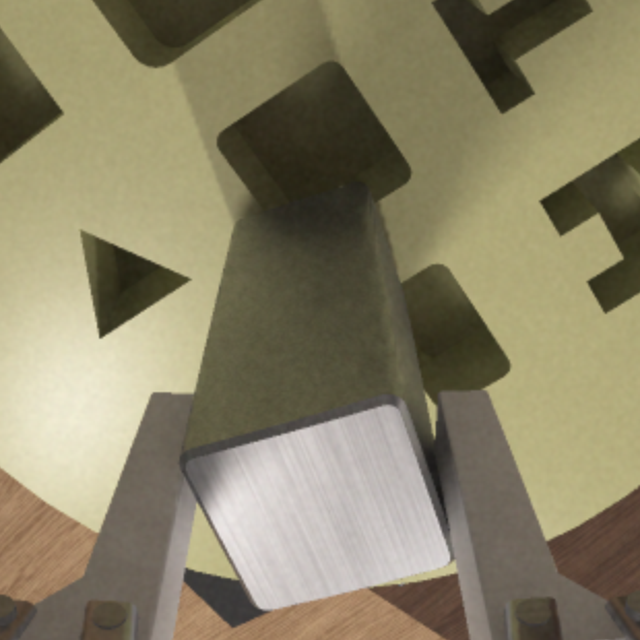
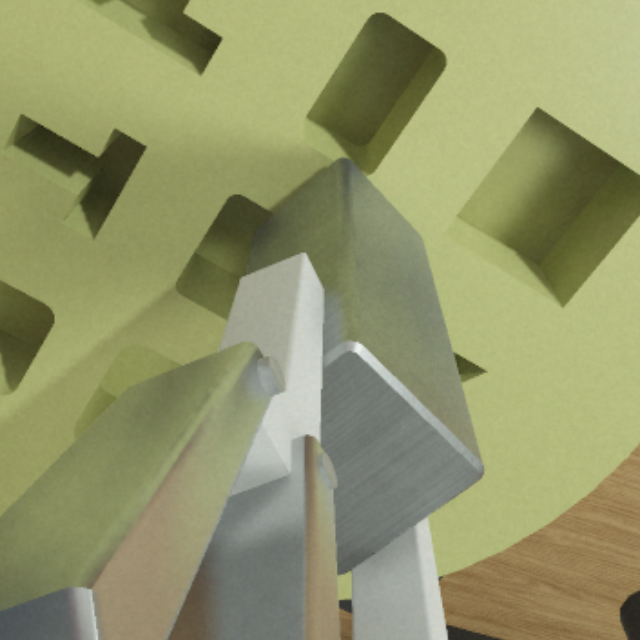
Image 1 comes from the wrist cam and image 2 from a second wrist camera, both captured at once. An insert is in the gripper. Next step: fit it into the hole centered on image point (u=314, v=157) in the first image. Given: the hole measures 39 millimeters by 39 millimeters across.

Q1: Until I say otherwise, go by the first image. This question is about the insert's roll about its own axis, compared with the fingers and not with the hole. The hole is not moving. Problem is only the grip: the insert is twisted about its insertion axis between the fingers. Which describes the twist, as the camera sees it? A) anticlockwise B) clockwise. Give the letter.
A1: A
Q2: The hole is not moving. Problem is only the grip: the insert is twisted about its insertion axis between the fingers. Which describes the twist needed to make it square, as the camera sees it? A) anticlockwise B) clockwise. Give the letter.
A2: B
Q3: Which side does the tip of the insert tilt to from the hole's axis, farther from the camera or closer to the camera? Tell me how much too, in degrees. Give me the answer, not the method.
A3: 0°
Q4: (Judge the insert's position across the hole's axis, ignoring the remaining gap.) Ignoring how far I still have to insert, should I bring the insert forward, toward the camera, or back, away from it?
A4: I should bring it forward.
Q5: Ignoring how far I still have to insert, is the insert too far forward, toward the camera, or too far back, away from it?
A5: It's too far back.
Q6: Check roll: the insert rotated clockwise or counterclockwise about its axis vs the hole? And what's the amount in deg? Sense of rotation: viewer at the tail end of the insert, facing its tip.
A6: clockwise, 15°
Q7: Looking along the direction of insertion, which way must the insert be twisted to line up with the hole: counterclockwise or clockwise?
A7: counterclockwise
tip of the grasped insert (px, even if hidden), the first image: (320, 261)
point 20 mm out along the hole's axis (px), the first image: (314, 180)
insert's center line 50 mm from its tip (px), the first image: (321, 350)
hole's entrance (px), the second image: (256, 272)
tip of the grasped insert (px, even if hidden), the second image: (339, 237)
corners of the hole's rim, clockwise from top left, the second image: (233, 189), (343, 254), (278, 348), (170, 289)
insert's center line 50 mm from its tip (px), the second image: (340, 315)
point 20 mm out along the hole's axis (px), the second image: (250, 301)
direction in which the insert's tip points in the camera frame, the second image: [0.00, -0.37, 0.93]
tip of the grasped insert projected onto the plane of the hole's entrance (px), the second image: (339, 234)
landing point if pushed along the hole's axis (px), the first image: (320, 258)
